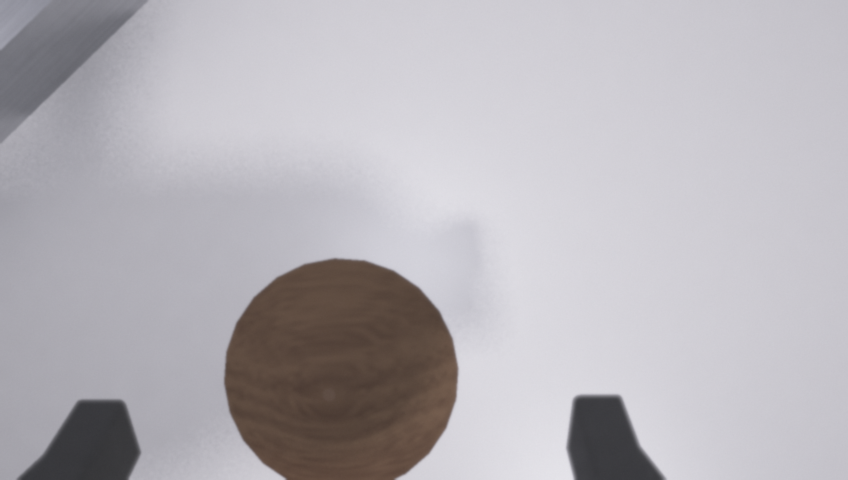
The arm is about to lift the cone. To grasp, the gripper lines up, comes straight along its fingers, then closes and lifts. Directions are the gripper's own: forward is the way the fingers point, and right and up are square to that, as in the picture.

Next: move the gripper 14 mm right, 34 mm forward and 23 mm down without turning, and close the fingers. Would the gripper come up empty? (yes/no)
yes
